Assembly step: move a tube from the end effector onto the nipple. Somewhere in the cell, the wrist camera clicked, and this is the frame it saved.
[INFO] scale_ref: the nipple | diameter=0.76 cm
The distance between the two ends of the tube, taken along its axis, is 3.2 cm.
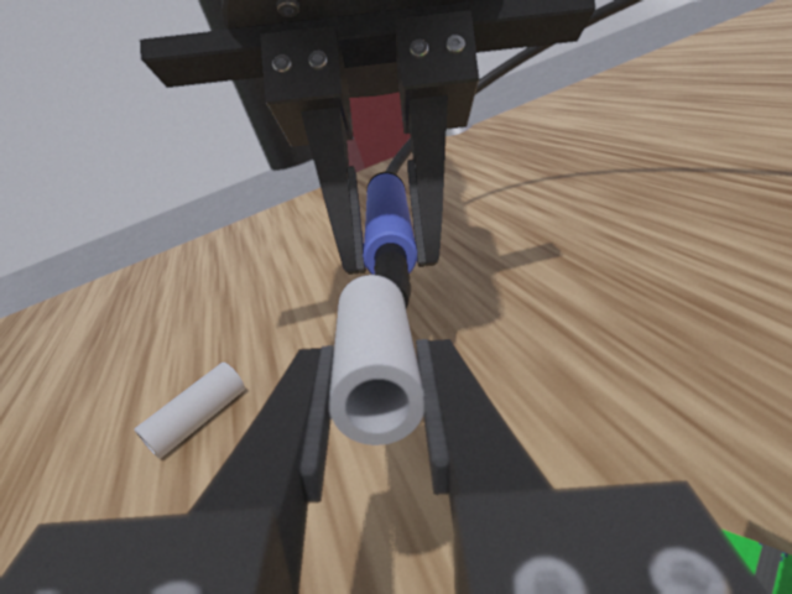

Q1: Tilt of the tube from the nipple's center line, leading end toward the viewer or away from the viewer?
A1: Away
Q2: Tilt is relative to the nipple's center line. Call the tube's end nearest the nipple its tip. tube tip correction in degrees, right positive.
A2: 2
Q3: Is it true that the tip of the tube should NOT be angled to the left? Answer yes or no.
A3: yes
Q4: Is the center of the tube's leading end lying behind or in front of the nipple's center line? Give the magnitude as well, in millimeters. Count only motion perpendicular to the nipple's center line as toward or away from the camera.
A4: 1.4 mm in front
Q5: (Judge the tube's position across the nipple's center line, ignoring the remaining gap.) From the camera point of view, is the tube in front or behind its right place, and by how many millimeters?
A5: In front, 1.4 mm
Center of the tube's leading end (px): [371, 305]
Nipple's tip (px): [393, 301]
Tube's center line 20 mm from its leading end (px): [374, 358]
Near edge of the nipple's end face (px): [393, 287]
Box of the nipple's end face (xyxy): [377, 287, 408, 315]
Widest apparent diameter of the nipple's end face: 31 px
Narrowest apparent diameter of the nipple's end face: 27 px
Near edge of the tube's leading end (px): [370, 275]
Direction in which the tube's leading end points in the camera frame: [-0.07, -0.38, 0.92]
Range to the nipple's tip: 9.7 cm
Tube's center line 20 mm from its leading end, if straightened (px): [370, 367]
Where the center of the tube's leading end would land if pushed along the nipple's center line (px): [371, 295]
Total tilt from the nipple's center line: 5°
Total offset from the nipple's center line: 4.4 mm
